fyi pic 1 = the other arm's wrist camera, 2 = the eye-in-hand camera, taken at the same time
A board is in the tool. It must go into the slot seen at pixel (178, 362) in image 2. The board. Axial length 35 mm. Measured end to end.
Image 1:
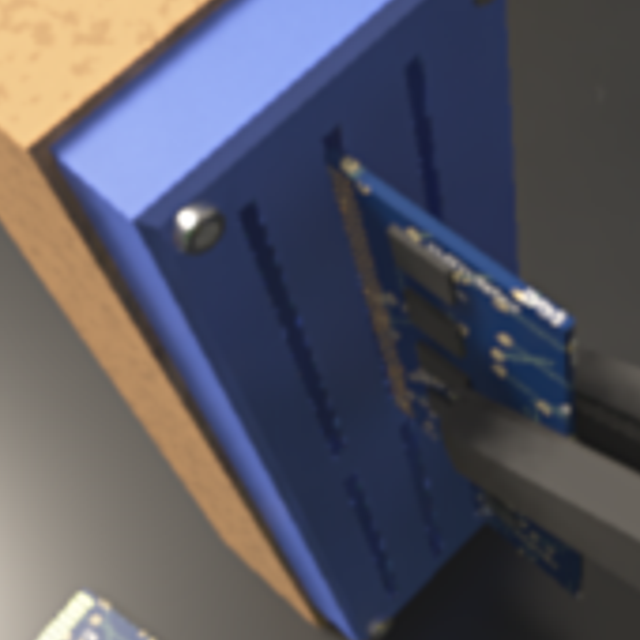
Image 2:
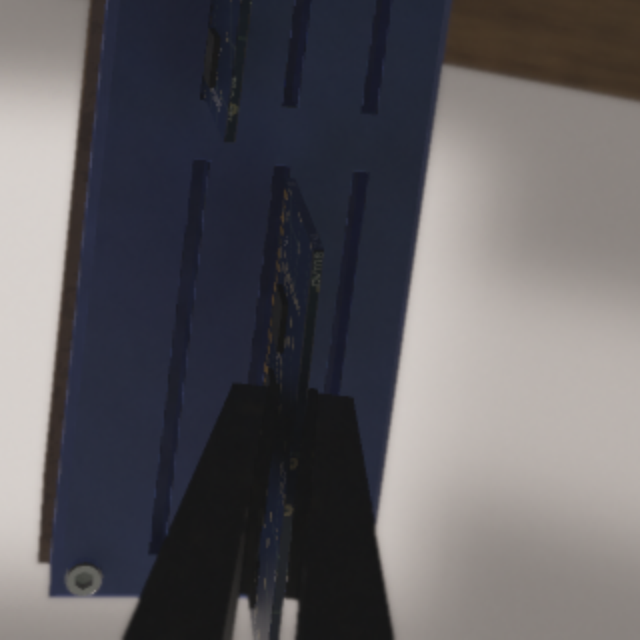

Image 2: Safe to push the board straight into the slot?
Not yet. Swing the board's tail end 3° to the right, pivoting on its leading end. Shift the board 14 mm to the left and 6 mm toward the viewer. Then guide it straight in.
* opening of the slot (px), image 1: (437, 225)
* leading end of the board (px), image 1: (370, 300)
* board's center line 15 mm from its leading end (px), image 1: (453, 362)
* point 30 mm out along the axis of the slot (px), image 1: (597, 353)
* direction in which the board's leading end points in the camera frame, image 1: [-0.77, -0.59, 0.23]
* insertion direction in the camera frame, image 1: [-0.74, -0.63, 0.25]
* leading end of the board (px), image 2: (268, 375)
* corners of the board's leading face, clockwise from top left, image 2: (284, 185), (294, 186), (253, 556), (244, 556)
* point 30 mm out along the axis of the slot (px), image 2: (194, 451)
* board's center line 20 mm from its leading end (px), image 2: (280, 432)
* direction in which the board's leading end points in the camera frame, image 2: [-0.12, -0.16, 0.98]
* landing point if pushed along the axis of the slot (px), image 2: (267, 371)
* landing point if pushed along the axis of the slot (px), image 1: (360, 292)
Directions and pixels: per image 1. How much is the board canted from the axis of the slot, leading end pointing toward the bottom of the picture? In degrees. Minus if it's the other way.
3
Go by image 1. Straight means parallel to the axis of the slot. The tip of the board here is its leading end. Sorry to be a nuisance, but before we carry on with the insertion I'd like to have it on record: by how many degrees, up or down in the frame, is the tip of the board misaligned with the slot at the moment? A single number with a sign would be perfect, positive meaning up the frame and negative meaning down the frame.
-3°
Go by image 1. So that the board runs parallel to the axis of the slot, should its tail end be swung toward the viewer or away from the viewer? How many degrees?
toward, 1°
